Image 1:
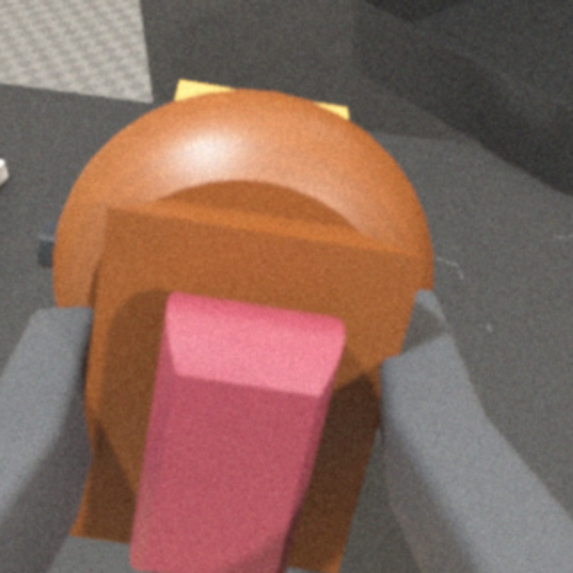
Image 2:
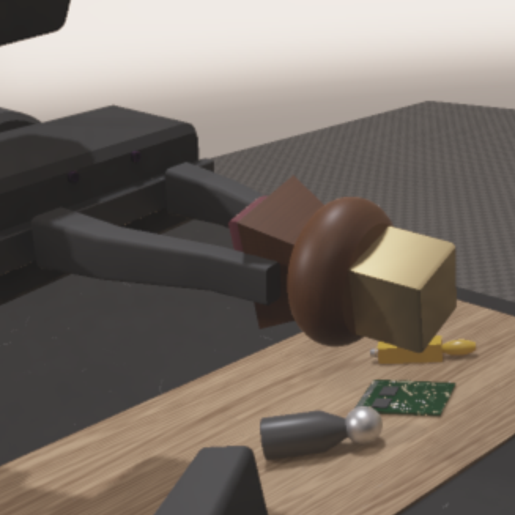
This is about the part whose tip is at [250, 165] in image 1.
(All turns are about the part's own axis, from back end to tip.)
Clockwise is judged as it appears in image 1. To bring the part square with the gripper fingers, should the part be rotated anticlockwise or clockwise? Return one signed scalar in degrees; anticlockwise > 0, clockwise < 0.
+14
